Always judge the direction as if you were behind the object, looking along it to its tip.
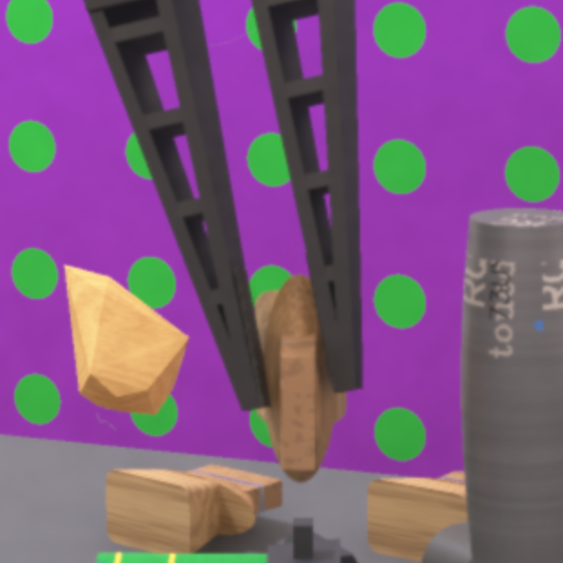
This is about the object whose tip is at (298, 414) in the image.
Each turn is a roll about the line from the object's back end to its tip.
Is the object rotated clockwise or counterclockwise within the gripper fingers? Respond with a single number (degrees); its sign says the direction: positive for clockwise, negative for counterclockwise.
-14
